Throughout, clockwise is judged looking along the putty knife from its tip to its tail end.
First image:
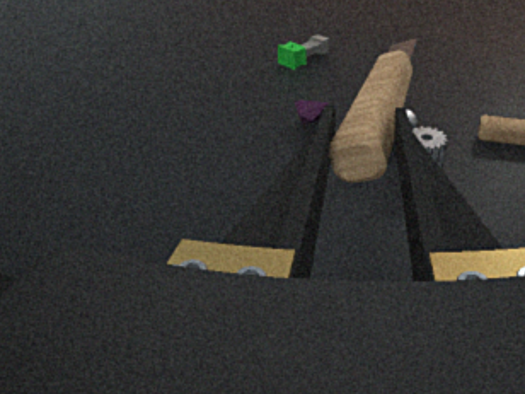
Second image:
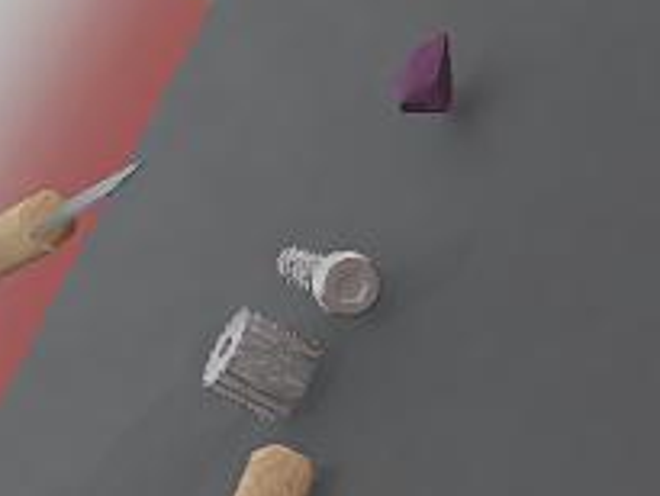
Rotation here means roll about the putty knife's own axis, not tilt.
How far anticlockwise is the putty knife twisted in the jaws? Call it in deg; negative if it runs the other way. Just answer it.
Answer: -18.6
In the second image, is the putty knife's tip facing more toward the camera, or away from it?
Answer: Toward
